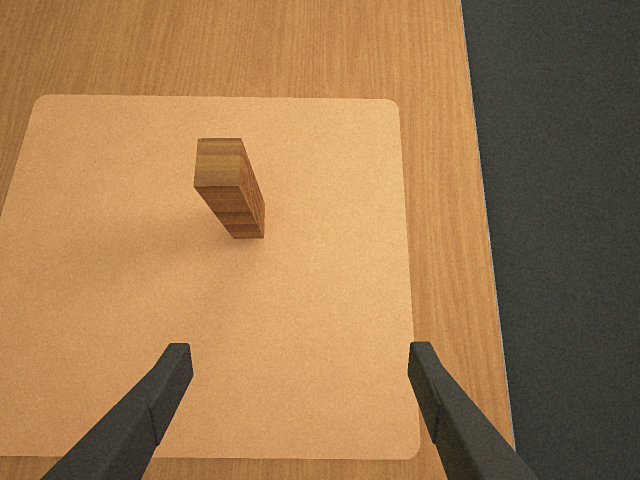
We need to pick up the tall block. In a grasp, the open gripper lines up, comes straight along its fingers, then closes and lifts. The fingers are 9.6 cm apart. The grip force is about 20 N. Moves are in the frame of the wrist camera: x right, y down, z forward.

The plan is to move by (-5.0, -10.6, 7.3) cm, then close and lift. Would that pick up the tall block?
Yes.

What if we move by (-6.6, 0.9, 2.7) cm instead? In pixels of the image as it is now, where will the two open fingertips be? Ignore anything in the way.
(84, 358) and (269, 357)

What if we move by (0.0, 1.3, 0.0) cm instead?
(192, 390) and (408, 388)

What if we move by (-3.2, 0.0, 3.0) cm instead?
(153, 340) and (334, 339)

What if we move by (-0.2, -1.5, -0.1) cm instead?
(187, 325) and (404, 324)

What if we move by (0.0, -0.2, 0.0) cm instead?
(192, 355) and (408, 354)

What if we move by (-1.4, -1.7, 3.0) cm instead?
(185, 307) and (367, 307)

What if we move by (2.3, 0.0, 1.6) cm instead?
(250, 348) and (446, 347)
